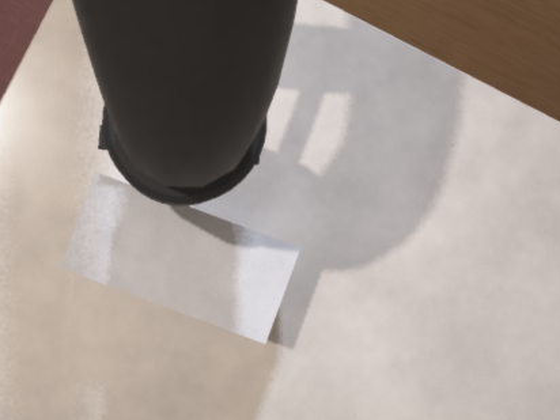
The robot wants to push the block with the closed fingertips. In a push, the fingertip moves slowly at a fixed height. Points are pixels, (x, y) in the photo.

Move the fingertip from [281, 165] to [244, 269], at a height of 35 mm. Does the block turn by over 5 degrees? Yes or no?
Yes
